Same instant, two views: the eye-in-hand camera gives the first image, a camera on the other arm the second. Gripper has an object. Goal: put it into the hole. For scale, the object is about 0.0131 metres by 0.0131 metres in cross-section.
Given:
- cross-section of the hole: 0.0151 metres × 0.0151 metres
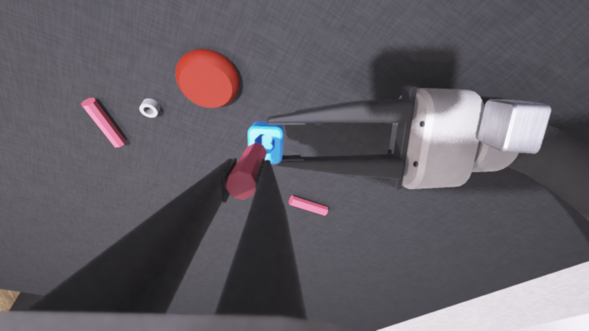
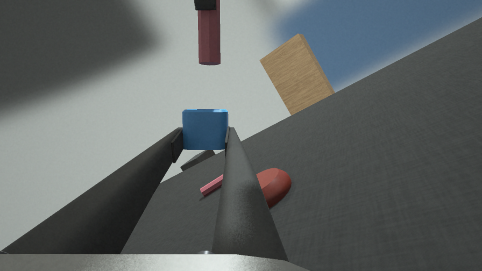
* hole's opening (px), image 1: [264, 144]
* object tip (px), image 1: [256, 153]
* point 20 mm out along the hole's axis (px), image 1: [261, 150]
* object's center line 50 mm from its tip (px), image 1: [243, 179]
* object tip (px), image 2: [209, 63]
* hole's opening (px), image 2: [208, 109]
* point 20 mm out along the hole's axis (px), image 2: [208, 78]
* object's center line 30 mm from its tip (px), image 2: [209, 15]
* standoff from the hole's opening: 29.8 mm
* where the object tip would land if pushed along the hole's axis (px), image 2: [210, 109]
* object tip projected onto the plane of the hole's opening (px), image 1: [261, 142]

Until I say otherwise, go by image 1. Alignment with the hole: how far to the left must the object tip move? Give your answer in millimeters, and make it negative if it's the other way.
-2.4

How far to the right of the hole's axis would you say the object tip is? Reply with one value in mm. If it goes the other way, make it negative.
-2.4

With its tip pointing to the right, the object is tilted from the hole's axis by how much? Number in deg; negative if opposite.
0
